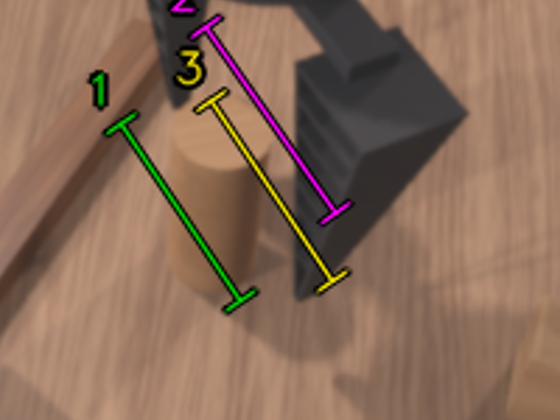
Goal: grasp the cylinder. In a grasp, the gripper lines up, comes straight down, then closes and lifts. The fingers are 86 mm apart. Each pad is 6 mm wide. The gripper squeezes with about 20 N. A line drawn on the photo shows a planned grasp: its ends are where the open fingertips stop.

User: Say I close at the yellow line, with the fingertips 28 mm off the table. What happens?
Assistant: It slips out as the fingers close.
